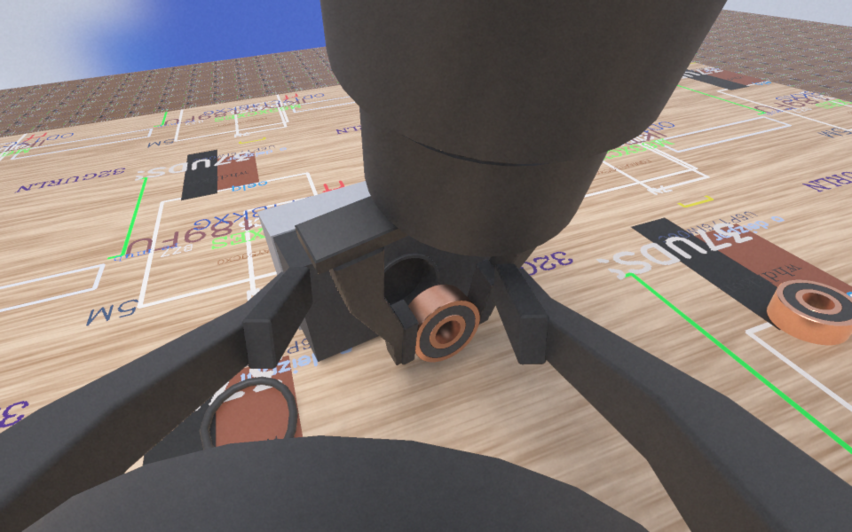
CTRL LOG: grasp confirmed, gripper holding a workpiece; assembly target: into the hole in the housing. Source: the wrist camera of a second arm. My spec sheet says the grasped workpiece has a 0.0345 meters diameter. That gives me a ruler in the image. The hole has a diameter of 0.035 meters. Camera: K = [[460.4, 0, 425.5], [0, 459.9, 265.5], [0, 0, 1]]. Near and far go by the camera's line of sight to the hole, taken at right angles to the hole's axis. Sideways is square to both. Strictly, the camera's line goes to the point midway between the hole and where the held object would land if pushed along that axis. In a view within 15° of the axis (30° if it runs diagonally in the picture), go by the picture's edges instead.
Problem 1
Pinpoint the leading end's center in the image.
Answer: (433, 315)
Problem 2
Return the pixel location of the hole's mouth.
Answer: (406, 288)
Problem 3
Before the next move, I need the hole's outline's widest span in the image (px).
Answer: 70
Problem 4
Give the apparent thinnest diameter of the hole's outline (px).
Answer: 50
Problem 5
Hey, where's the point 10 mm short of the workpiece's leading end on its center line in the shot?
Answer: (444, 328)
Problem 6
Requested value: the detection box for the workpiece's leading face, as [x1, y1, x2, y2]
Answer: [400, 284, 464, 344]
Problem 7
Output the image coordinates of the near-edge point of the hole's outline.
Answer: (388, 268)
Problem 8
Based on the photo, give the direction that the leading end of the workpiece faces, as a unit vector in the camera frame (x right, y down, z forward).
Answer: [-0.48, -0.50, 0.72]
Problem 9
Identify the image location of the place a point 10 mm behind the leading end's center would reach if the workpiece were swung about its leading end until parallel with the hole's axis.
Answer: (444, 328)
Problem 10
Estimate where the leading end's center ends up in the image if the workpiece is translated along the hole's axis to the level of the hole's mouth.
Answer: (411, 290)
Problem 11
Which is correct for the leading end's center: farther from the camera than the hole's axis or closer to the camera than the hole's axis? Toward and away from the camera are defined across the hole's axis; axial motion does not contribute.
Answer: Farther
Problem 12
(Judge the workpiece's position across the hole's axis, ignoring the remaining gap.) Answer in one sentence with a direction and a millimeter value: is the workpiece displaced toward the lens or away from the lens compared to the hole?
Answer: It is displaced 3 mm away from the lens.
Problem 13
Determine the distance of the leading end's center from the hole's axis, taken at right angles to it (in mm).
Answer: 4
